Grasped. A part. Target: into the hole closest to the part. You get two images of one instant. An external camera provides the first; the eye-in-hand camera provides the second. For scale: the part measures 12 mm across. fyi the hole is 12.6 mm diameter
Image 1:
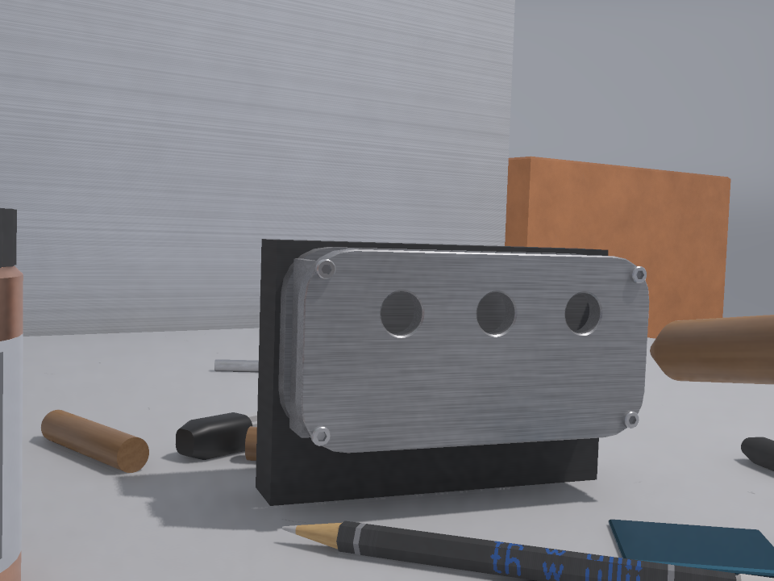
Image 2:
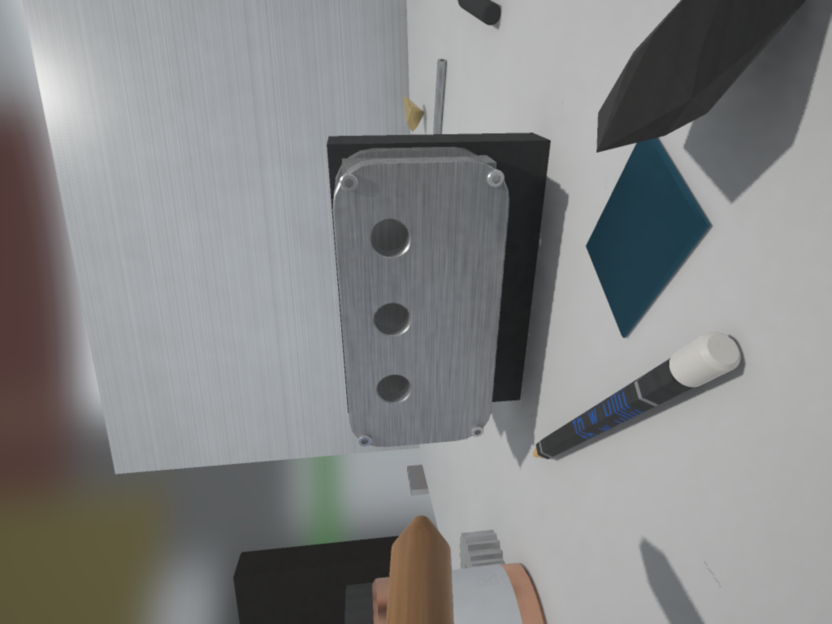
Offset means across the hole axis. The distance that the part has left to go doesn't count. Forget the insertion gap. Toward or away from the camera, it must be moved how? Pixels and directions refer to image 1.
Away from the camera

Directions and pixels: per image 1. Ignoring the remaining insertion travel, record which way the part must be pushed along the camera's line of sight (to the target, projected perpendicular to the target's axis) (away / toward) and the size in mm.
Away, 6 mm

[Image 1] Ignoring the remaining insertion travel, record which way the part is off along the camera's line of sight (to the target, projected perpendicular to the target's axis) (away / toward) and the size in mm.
Toward, 6 mm

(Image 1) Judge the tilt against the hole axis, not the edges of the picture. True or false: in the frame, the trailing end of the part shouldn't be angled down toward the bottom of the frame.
False

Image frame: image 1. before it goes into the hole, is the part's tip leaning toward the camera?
no

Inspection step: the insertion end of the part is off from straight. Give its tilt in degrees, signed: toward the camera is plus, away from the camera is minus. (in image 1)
-2°

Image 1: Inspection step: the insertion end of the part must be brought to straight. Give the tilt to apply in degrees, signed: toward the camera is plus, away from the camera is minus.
2°
